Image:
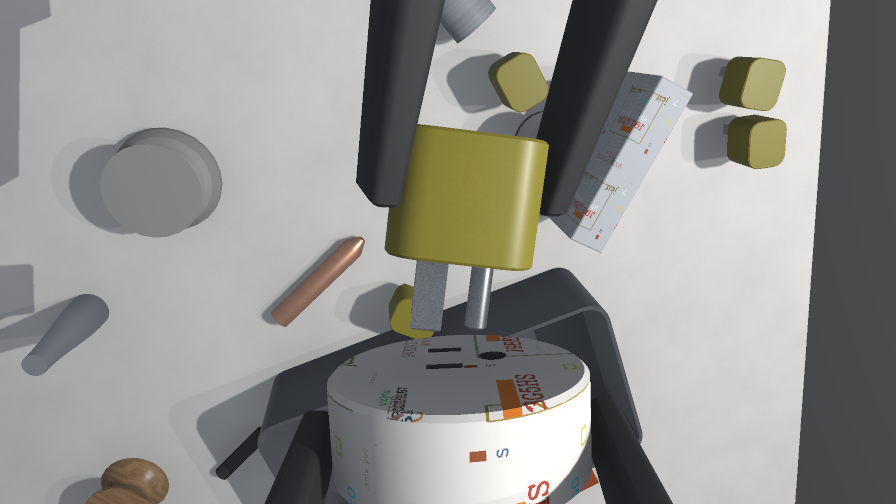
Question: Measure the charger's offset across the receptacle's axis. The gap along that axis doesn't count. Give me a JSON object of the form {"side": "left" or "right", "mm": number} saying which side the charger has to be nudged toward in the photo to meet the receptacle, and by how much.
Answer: {"side": "right", "mm": 3.8}
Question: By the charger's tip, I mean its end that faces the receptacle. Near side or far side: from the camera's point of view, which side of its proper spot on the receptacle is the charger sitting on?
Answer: Near side
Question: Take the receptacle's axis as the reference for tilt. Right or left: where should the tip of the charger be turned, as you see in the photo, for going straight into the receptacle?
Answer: right
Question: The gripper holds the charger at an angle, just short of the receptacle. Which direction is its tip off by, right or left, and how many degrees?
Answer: Left, 10 degrees
